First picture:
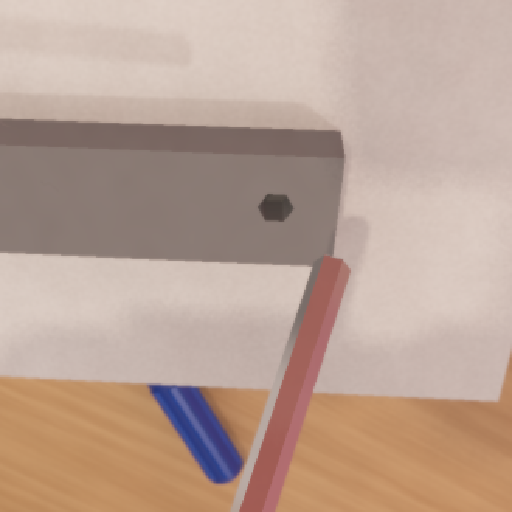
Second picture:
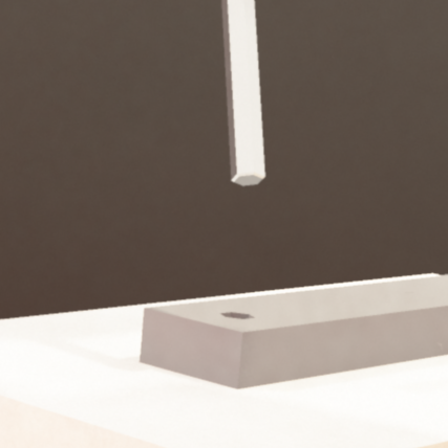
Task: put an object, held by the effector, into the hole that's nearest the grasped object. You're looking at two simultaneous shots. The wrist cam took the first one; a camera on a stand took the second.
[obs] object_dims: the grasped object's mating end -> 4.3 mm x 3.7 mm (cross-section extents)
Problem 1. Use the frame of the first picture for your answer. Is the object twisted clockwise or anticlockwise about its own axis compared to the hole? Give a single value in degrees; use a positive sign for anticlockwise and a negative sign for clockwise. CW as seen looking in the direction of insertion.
0
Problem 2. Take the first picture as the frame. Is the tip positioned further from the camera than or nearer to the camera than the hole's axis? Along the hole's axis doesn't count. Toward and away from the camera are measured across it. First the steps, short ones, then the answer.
The first picture: tip at (333, 263), hole at (275, 208)
The second picture: tip at (248, 180), hole at (237, 315)
Let g be the gap along the axis, d the offset away from the first picture's camera, and s the offset to the right in the first picture
s ≈ 6.4 mm
In the first picture it looks 6.8 mm out along the axis: 0.53 g + 0.85 d - 0.04 s = 6.8
In the second picture it looks 17.2 mm out along the axis: 0.98 g + 0.09 d - 0.15 s = 17.2
Solving: g = 18.8 mm, d = -3.5 mm
Answer: nearer
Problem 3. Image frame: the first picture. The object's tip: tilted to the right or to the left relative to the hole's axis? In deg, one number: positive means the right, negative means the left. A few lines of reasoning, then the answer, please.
Tip at (333, 263)
20 mm back along its center line: (282, 418)
If it were straight, that would be at (347, 380)
The difference has a component of 68.2 px to the left
At about 9.88 px/mm, that's 68.2 / 9.88 = 6.9 mm
Its tail end leans asin(6.9 / 20) = 20° that way, so its tip points to the right
Answer: 20
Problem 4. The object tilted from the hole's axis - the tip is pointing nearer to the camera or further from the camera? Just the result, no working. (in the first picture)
nearer
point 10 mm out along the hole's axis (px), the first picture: (277, 250)
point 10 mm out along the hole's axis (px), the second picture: (244, 240)
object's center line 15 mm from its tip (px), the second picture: (242, 73)
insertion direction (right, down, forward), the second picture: [-0.08, 0.99, 0.12]
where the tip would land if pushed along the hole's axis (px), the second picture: (235, 325)
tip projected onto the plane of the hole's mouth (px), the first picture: (322, 180)
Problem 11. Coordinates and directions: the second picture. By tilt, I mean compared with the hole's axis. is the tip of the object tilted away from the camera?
no
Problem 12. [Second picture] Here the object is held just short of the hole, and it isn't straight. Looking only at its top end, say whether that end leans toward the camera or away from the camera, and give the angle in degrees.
Away from the camera, 29°
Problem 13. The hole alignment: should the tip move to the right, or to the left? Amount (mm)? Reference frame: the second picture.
0.2 mm right
